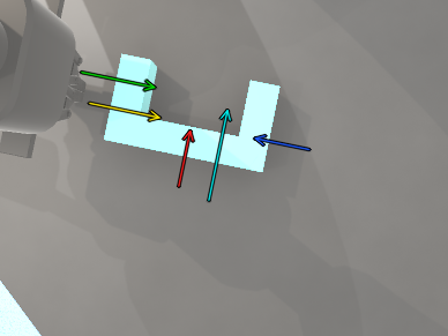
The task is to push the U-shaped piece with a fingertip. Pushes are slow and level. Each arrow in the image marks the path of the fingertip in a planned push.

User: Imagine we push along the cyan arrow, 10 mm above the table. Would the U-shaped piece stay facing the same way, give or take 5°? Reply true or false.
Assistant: false
